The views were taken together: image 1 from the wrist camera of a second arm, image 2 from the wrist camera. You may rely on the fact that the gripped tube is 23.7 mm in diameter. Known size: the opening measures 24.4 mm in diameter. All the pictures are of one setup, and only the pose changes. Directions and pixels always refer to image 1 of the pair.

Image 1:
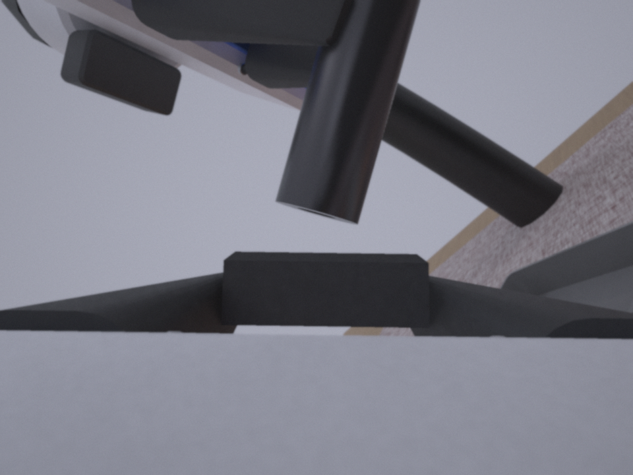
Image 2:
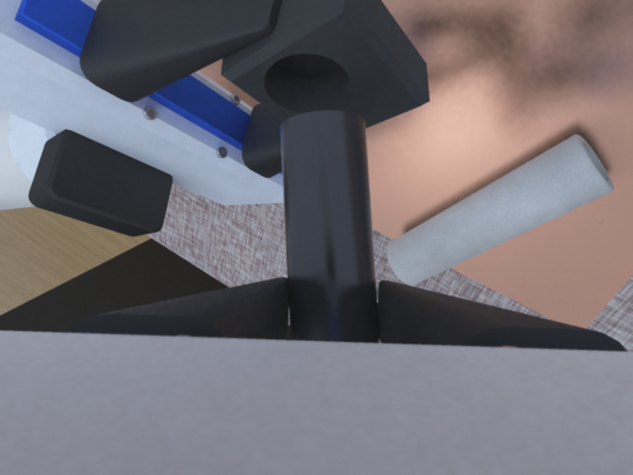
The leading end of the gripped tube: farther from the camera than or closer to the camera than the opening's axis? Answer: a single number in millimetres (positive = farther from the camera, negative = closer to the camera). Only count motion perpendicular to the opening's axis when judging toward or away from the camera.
2

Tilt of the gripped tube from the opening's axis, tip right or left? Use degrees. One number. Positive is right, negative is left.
-14.7
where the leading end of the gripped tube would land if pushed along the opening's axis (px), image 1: (316, 256)

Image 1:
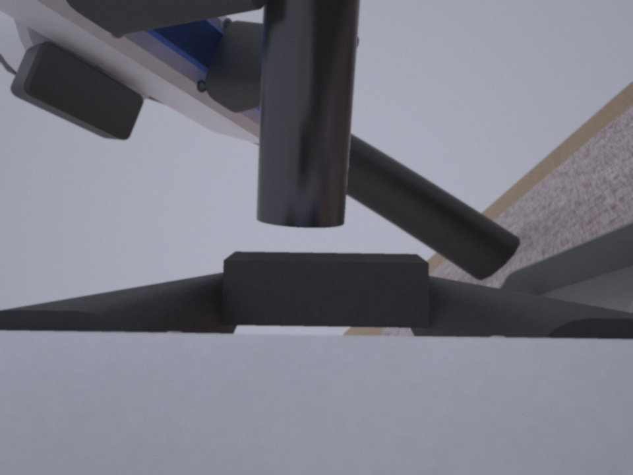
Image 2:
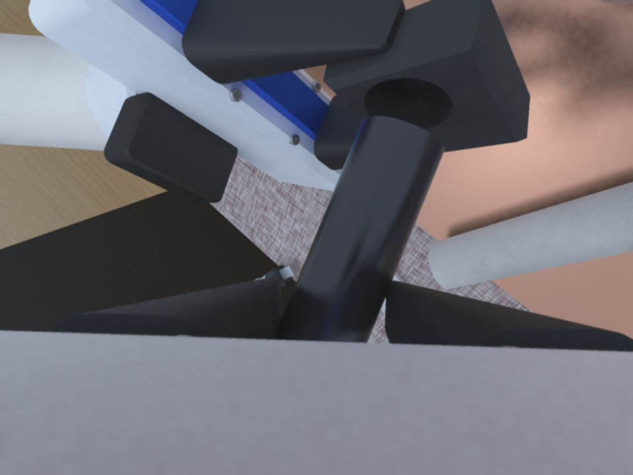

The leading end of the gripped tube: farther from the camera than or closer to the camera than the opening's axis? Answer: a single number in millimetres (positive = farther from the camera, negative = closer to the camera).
0

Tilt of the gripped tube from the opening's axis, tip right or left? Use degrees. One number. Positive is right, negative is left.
-2.0
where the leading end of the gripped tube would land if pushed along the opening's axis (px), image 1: (299, 256)

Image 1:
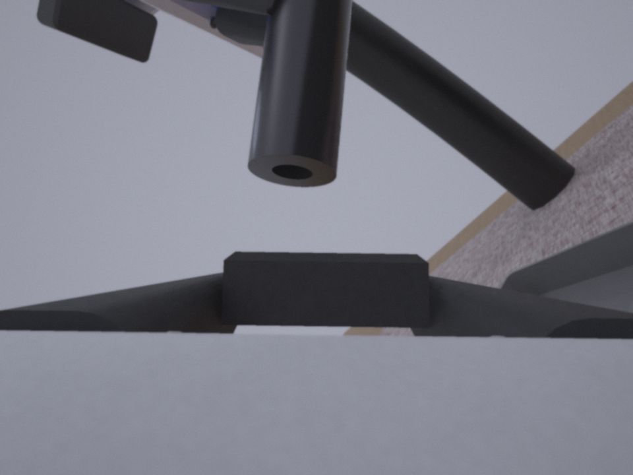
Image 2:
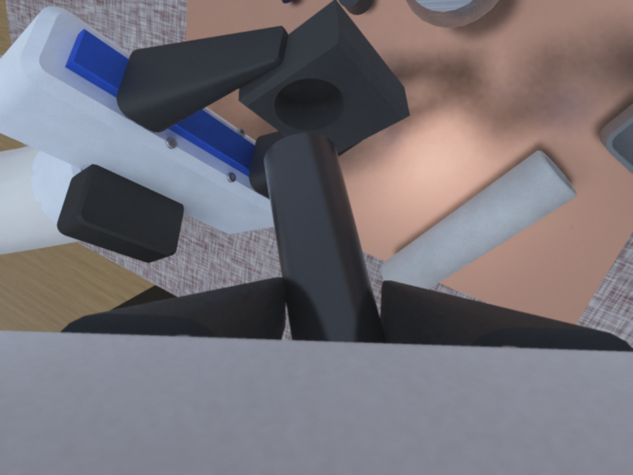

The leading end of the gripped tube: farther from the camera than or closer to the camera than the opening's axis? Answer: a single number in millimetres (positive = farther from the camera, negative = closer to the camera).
-3

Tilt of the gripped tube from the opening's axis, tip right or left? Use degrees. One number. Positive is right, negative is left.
-4.8
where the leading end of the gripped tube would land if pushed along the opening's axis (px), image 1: (290, 255)
